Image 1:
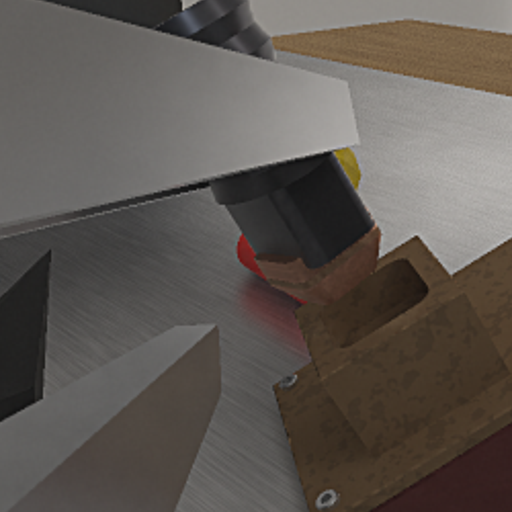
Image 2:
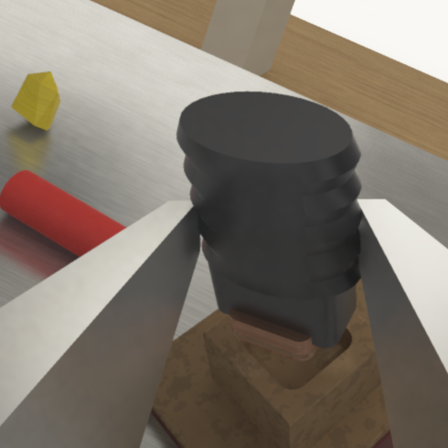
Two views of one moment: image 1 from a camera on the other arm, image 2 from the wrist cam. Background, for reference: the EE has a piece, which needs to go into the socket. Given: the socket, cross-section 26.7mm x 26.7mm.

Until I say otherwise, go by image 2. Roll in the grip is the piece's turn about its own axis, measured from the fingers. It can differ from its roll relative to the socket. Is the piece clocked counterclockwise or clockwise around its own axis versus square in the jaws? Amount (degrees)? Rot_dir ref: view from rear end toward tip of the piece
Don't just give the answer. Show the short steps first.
Across its tip, its midline runs from (265, 323) to (315, 341)
Square in the fingers, that would run from (261, 333) to (318, 330)
So it's rolled about 26° clockwise
=> Clockwise, 26°

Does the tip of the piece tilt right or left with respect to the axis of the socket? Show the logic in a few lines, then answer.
Tip at (289, 332)
50 mm back along its center line: (272, 196)
If it were straight, that would be at (286, 211)
The difference has a component of 14.3 px left
At about 4.34 px/mm, that's 14.3 / 4.34 = 3.3 mm
Its rear end leans asin(3.3 / 50) = 4° that way, so its tip points right
=> Right

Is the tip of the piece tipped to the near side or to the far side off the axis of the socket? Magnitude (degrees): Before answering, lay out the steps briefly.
Tip at (289, 332)
50 mm back along its center line: (272, 196)
If it were straight, that would be at (286, 211)
The difference has a component of 16.3 px to the far side
At about 3.19 px/mm, that's 16.3 / 3.19 = 5.1 mm
Its rear end leans asin(5.1 / 50) = 6° that way, so its tip points to the near side
=> Near side, 6°

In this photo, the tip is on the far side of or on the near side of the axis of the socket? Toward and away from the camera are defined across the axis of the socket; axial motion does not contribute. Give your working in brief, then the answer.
Image 2: tip at (289, 332), socket at (294, 336)
Image 1: tip at (339, 283), socket at (372, 301)
Let g be the gap along the axis, d the offset away from image 2's camera, and s the offset to the right in image 2
s ≈ -1.4 mm
In image 2 it looks 1.3 mm out along the axis: 0.53 g + 0.85 d + 0.01 s = 1.3
In image 1 it looks 7.7 mm out along the axis: 0.89 g + 0.35 d - 0.31 s = 7.7
Solving: g = 10.0 mm, d = -4.7 mm
=> Near side

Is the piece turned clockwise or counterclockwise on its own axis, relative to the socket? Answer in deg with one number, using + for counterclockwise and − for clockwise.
22

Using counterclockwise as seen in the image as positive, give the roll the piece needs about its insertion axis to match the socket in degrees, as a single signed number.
-22
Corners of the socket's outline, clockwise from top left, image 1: (316, 308), (403, 253), (433, 294), (336, 354)
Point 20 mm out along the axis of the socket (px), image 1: (332, 238)
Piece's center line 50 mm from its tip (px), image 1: (227, 100)
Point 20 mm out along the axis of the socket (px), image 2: (294, 297)
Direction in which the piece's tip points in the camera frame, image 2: [0.08, 0.78, 0.63]
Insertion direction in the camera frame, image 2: [0.01, 0.71, 0.70]
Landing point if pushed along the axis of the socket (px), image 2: (290, 351)
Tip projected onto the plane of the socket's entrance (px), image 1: (360, 315)

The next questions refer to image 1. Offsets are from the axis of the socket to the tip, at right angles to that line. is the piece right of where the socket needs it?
no

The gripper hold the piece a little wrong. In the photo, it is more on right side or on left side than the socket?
Left side
